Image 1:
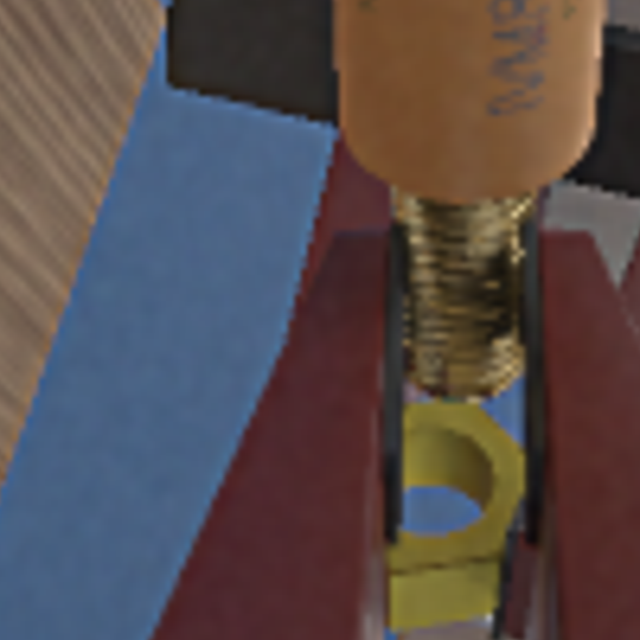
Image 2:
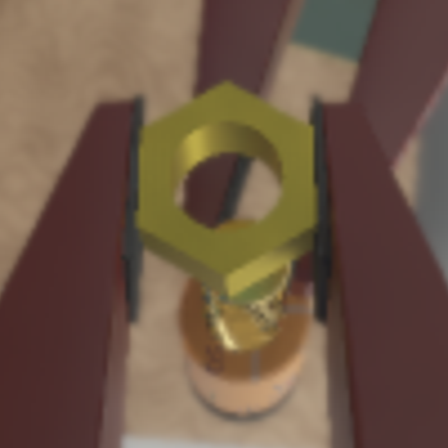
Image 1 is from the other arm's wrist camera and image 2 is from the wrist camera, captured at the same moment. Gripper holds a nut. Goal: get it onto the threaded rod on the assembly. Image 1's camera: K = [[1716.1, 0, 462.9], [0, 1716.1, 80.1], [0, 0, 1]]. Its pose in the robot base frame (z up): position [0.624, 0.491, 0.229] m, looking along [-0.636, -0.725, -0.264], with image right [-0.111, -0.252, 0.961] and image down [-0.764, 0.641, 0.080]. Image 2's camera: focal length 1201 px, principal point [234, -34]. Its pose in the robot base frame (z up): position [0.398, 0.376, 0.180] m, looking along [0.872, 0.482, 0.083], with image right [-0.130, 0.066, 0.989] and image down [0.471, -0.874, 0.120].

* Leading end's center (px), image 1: [431, 478]
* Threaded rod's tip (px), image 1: [461, 355]
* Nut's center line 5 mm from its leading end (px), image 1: [429, 514]
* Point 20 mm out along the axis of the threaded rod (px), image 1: [457, 508]
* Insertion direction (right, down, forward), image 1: [0.02, -0.75, -0.67]
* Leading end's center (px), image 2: [228, 203]
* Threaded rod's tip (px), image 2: [245, 260]
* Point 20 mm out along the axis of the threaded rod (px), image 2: [247, 202]
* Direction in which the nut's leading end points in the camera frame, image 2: [0.02, 0.48, 0.88]
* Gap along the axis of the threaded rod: 1.4 cm
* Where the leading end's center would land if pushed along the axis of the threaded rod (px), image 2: [229, 244]
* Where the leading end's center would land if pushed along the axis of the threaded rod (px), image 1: [431, 366]
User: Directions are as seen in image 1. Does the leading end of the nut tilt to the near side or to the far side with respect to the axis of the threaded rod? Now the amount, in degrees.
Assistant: 1° to the near side
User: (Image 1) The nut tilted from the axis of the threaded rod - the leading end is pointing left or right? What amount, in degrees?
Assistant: 1° right
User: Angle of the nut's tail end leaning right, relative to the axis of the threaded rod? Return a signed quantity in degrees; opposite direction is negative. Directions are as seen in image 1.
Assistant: -1
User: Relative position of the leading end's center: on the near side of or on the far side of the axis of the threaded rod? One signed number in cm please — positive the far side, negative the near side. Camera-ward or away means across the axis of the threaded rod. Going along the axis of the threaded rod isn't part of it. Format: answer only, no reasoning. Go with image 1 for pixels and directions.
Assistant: -0.1
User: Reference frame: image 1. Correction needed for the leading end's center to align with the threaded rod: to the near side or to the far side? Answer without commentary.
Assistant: Far side
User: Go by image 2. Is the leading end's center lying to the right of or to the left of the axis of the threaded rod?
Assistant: Left
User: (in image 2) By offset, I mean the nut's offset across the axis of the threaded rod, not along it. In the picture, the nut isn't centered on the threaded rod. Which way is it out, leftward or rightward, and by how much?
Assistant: Leftward, 2 mm
